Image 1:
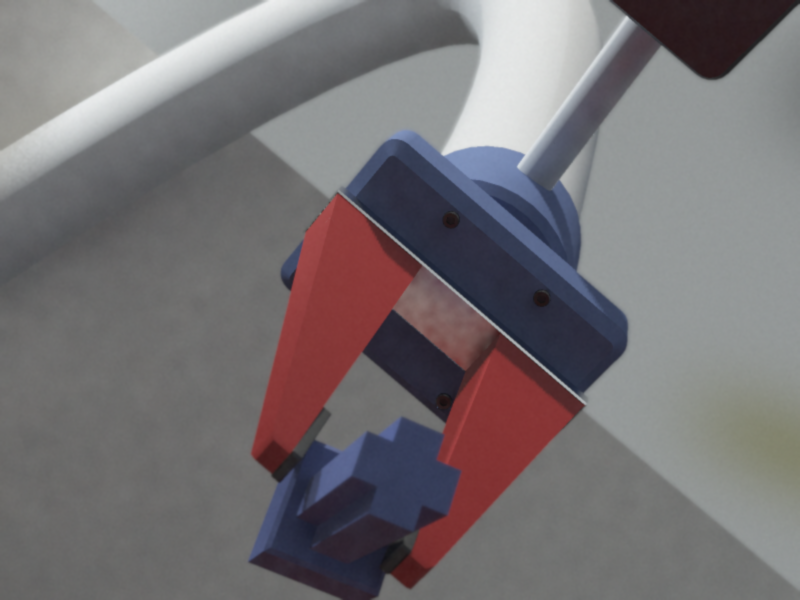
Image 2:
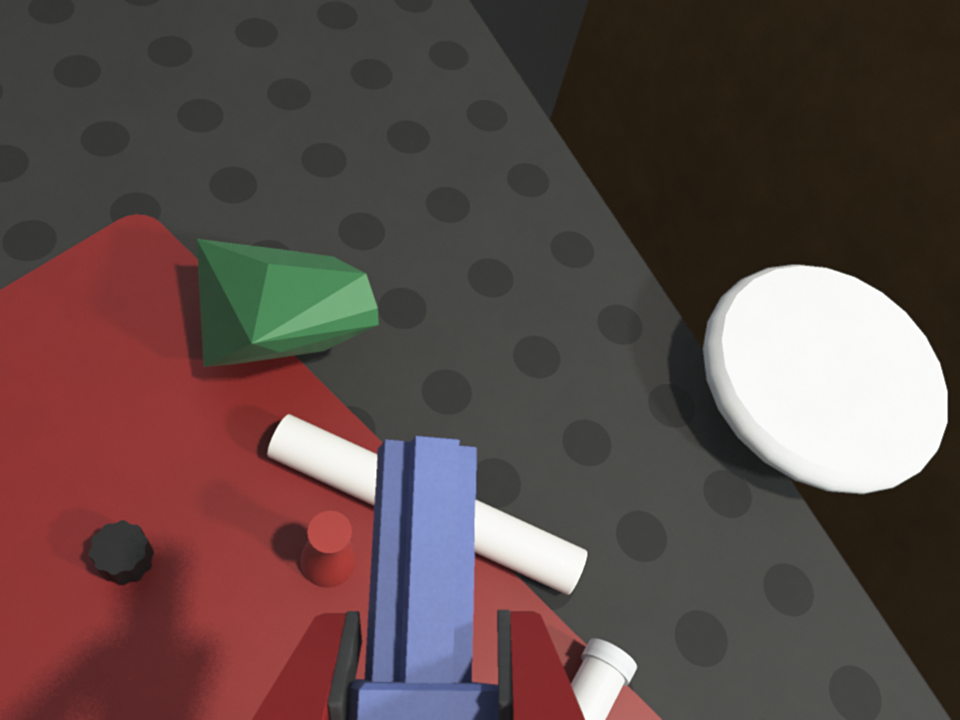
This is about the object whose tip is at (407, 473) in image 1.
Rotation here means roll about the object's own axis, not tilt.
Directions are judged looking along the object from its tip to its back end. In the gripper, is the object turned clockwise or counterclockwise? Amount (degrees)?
18° counterclockwise
